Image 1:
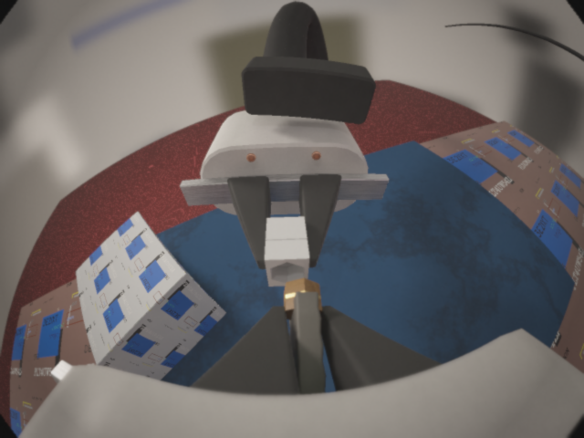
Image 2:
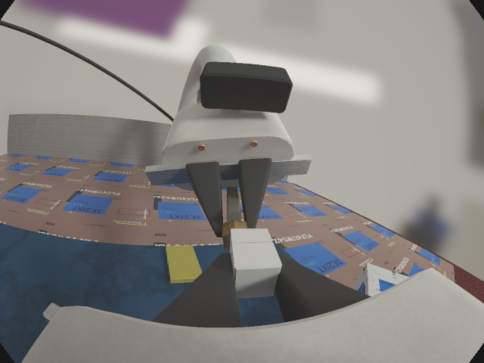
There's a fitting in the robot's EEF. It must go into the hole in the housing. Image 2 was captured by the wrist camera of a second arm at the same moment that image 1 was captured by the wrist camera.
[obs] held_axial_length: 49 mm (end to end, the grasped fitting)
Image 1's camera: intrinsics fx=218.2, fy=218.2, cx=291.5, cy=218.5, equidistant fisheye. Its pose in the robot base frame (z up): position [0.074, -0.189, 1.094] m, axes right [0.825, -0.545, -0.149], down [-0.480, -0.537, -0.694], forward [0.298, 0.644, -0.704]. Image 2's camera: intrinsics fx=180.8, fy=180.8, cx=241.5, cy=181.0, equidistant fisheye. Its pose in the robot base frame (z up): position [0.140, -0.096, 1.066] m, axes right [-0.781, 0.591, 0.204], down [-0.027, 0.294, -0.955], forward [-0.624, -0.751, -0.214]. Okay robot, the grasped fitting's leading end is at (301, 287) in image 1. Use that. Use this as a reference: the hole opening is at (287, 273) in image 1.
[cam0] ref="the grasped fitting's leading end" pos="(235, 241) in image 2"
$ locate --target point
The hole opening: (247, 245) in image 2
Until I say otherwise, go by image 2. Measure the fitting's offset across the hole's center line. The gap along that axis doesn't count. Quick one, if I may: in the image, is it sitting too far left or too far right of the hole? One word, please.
left

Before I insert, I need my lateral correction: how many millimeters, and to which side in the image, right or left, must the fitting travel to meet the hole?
5.3 mm, right

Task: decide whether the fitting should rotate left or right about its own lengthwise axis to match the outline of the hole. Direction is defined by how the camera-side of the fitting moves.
right

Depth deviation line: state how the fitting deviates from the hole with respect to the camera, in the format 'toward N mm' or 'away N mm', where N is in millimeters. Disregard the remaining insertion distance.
away 0.9 mm

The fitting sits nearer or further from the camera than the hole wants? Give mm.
Further, 0.9 mm.
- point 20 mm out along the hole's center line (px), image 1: (289, 320)
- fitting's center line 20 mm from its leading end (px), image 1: (303, 336)
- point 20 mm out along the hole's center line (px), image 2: (243, 223)
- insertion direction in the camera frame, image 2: [0.10, 0.31, -0.94]
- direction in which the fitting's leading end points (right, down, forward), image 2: [0.07, 0.31, -0.95]
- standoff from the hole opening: 5.6 mm
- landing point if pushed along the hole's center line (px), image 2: (236, 248)
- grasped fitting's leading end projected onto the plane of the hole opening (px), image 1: (300, 275)
